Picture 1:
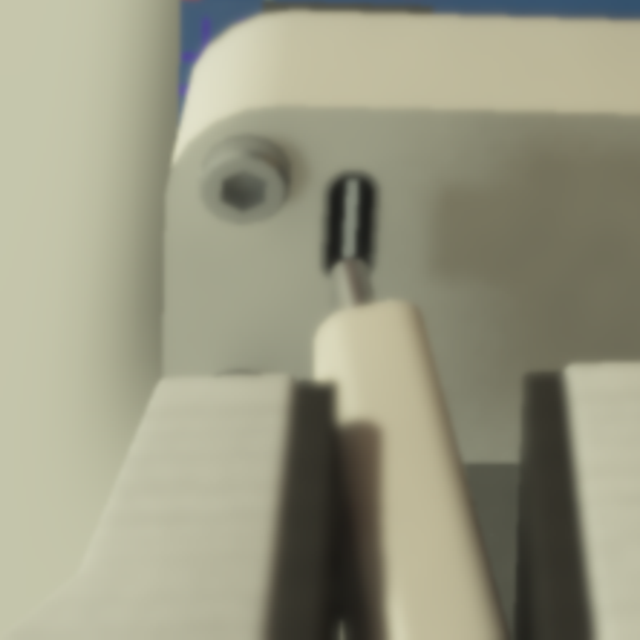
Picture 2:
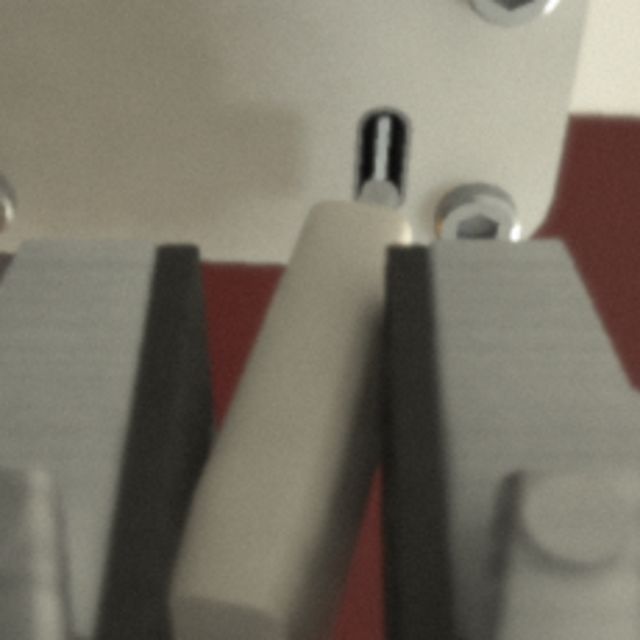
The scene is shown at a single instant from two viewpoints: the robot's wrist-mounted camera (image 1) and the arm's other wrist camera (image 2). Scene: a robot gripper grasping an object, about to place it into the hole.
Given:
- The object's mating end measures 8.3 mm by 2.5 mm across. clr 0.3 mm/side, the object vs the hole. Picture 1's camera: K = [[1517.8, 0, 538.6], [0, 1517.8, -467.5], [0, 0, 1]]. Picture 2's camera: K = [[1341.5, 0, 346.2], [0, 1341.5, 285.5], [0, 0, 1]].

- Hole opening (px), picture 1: (350, 227)
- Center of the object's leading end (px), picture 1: (348, 306)
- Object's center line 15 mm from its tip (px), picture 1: (392, 509)
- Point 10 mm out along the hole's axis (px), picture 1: (343, 339)
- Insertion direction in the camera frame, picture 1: [-0.07, -0.28, 0.96]
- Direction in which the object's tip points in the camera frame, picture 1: [-0.28, -0.31, 0.91]
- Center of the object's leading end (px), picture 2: (380, 226)
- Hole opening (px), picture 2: (381, 162)
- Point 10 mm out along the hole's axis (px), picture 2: (384, 251)
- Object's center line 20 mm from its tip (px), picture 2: (312, 432)
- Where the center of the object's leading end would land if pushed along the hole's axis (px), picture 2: (378, 163)
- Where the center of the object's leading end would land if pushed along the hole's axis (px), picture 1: (353, 227)

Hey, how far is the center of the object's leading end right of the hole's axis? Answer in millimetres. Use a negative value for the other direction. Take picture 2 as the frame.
0

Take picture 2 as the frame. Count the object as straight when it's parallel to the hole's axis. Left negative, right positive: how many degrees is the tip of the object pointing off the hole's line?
12°

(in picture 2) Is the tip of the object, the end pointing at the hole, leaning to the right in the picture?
Yes

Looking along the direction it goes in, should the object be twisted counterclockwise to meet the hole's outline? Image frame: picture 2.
No.

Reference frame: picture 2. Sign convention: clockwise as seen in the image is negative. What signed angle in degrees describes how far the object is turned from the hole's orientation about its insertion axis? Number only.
3

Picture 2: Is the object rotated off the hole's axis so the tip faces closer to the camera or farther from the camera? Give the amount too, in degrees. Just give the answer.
2 degrees farther
